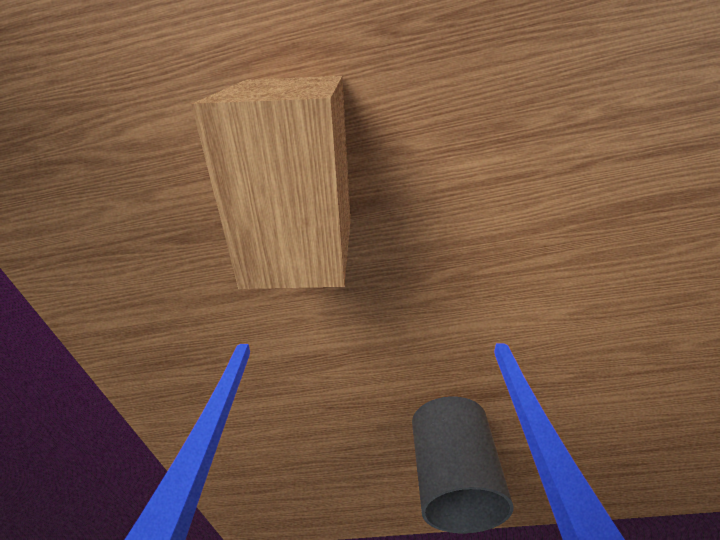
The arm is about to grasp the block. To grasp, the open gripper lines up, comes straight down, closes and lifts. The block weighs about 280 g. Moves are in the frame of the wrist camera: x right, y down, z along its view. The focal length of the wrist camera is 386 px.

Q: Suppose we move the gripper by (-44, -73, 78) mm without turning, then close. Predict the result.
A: It's held firmly, and lifts cleanly.

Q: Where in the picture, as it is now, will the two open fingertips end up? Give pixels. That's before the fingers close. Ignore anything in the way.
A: (209, 188) and (365, 186)
